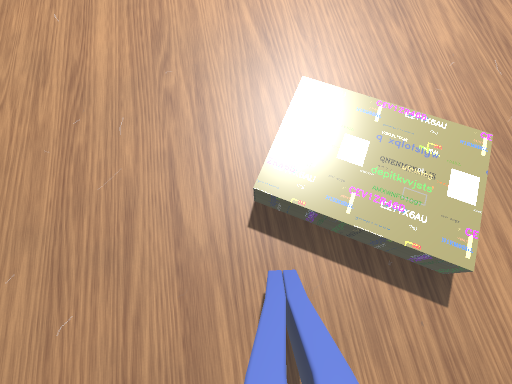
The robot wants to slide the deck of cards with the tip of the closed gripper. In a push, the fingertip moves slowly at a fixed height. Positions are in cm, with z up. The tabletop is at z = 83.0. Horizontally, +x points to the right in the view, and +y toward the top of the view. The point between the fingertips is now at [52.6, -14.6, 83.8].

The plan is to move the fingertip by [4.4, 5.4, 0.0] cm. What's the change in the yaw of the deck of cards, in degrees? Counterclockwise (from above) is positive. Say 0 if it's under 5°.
0

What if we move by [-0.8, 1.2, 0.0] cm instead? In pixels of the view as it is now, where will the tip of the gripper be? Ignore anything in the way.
[263, 258]

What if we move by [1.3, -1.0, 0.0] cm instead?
[312, 309]

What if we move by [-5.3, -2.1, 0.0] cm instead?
[161, 336]
